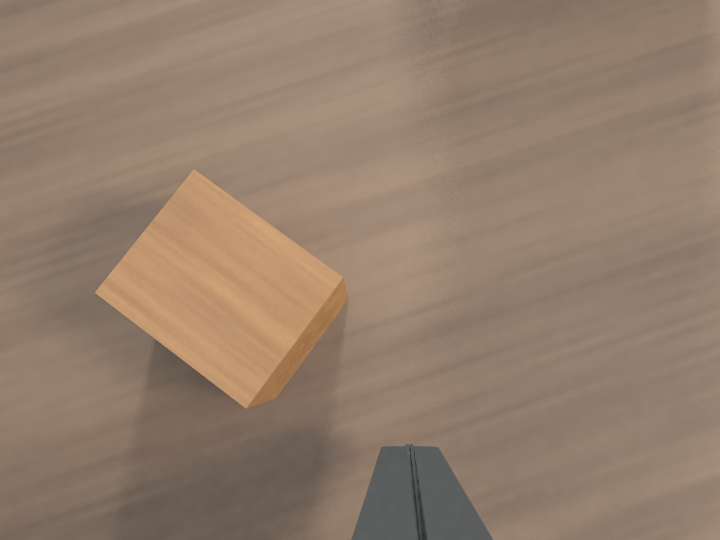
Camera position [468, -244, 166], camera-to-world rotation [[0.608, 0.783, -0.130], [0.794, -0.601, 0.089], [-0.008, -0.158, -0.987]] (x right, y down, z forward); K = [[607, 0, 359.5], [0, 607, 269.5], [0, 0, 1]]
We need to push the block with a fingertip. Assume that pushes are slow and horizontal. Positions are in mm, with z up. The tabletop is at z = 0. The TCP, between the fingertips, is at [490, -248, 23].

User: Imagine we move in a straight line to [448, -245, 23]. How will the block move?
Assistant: It slides, and turns counterclockwise by about 15° (seen from above).
